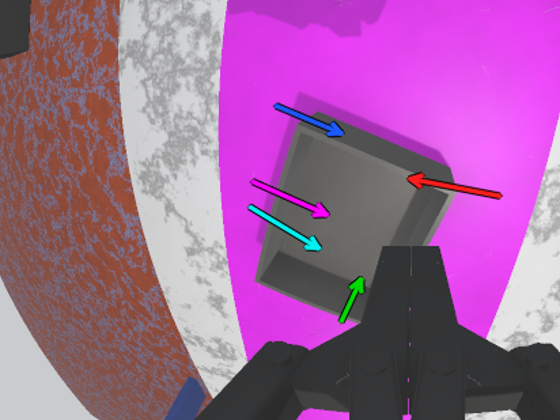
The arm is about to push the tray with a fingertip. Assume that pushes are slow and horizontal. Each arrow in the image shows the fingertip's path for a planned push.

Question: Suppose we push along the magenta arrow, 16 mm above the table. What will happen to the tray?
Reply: It slides along with almost no turn.
